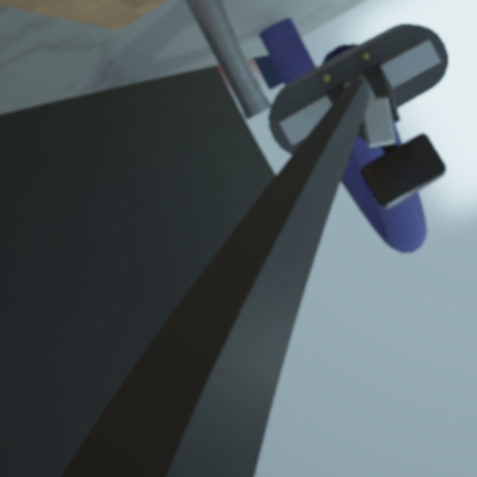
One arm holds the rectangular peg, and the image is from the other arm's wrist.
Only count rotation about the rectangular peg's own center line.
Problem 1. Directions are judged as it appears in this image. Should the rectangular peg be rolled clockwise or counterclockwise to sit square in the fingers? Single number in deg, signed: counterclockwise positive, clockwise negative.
20

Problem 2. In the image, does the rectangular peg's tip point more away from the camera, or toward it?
toward

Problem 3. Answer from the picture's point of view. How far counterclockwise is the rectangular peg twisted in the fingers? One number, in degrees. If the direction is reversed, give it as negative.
-20
